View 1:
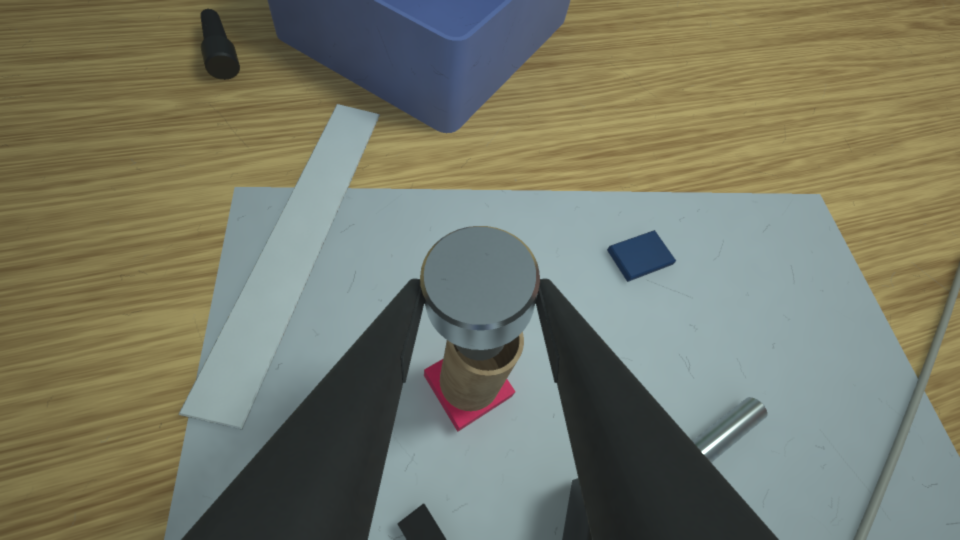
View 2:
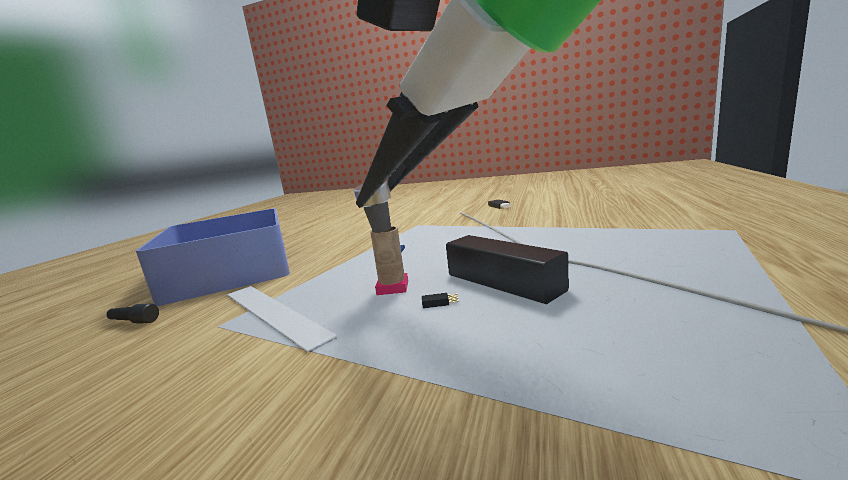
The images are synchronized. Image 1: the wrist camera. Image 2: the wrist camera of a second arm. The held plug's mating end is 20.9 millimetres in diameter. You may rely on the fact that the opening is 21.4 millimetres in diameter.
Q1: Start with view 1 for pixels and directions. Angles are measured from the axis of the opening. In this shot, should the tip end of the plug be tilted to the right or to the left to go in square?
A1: It should be tilted to the left.

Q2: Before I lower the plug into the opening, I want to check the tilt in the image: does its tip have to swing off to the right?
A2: No

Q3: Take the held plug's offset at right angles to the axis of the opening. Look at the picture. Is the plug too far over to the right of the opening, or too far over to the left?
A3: left
